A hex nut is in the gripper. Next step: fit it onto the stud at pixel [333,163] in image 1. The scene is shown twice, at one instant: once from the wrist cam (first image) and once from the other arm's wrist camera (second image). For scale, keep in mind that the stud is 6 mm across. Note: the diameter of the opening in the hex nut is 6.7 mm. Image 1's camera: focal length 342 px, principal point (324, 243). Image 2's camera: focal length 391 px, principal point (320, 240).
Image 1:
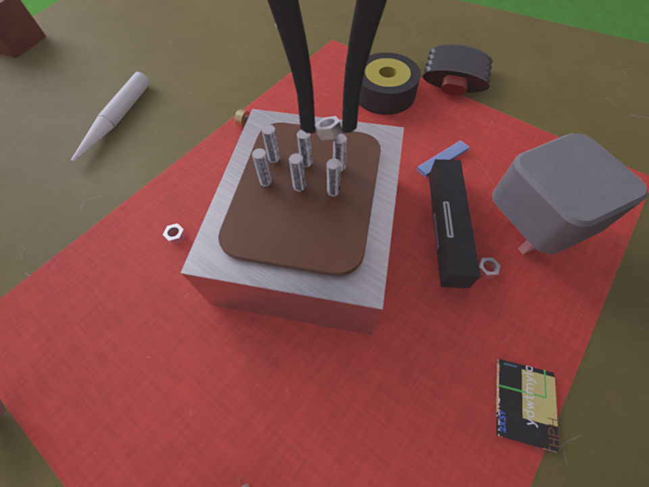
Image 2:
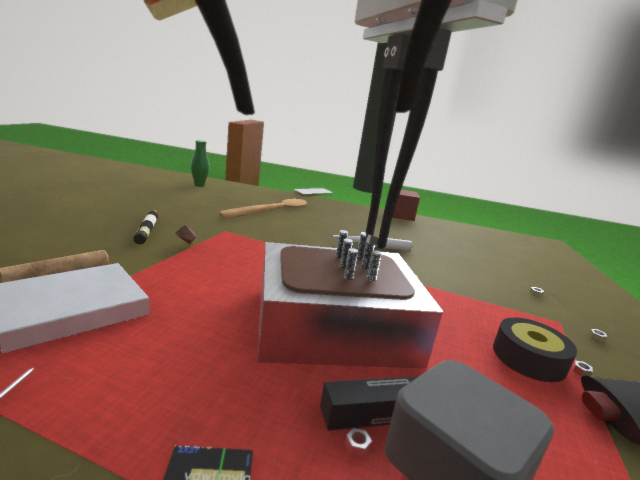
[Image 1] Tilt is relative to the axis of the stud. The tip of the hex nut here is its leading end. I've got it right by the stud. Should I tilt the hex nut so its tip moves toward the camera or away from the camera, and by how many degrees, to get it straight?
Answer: Tip away from the camera, 15°
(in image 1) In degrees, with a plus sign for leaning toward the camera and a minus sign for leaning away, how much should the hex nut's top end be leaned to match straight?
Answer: +15°
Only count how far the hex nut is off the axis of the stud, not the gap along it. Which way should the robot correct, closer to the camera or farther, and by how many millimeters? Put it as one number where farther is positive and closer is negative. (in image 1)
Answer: -14.1 mm
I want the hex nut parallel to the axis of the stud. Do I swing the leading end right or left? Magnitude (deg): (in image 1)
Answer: 15° left
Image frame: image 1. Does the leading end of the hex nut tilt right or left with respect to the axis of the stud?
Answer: right
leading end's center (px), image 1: (330, 133)
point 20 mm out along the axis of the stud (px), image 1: (334, 125)
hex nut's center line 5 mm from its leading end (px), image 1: (327, 123)
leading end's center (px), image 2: (374, 245)
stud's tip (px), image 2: (353, 250)
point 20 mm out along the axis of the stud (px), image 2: (359, 218)
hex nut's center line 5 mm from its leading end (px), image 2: (376, 237)
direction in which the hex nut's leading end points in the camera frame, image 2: [-0.29, 0.96, 0.02]
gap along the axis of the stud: 2.7 mm
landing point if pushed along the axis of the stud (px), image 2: (373, 249)
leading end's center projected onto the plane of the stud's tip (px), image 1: (330, 138)
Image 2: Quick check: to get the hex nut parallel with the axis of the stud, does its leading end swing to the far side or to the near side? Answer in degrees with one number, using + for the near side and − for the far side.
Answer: -20
